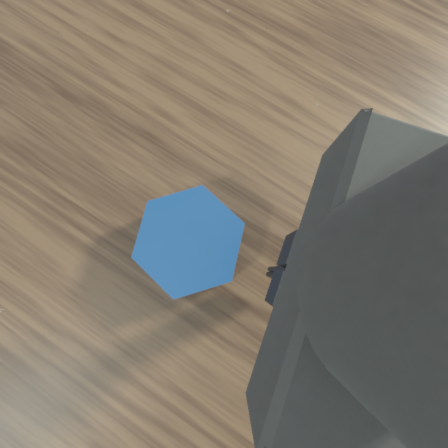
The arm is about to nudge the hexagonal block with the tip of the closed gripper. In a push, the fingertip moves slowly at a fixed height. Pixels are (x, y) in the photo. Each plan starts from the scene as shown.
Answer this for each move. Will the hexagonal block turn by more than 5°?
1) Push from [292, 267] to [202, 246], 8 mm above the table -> No.
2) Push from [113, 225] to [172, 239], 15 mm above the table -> No.
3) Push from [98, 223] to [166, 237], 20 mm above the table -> No.
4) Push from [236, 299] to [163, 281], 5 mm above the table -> Yes.
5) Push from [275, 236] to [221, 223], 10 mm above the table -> Yes.
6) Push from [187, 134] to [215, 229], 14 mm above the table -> Yes.
